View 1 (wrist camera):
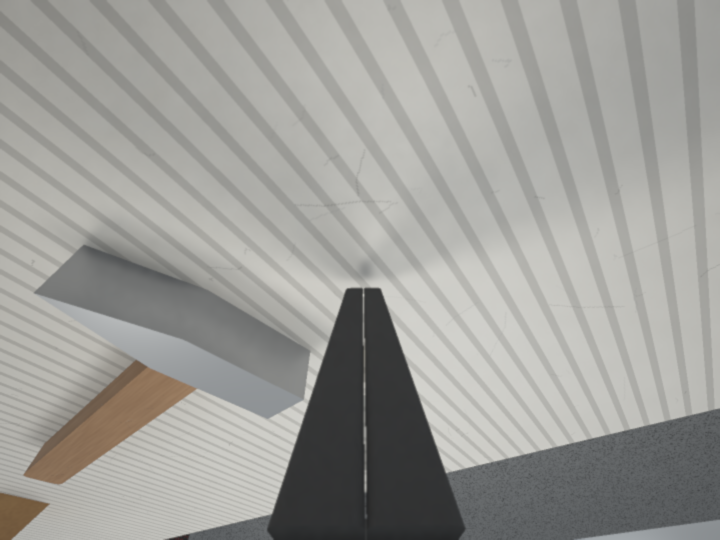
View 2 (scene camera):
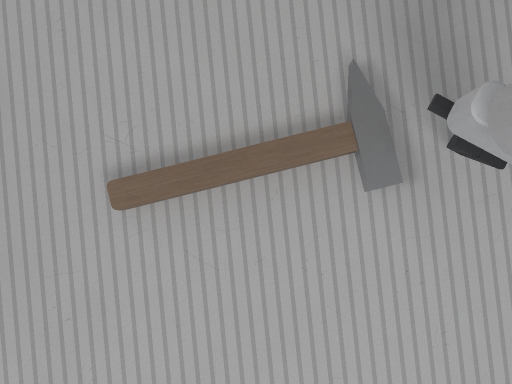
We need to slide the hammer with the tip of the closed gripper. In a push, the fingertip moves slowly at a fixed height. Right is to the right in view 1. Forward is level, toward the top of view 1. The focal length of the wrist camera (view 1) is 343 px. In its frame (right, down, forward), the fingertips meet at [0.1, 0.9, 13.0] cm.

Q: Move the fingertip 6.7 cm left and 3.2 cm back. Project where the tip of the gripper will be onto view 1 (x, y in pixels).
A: [210, 345]

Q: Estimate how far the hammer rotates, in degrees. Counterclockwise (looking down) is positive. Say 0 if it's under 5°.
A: 0

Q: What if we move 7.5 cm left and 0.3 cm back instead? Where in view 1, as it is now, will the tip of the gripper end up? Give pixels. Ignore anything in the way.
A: [166, 297]

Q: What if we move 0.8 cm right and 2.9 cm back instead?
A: [381, 341]
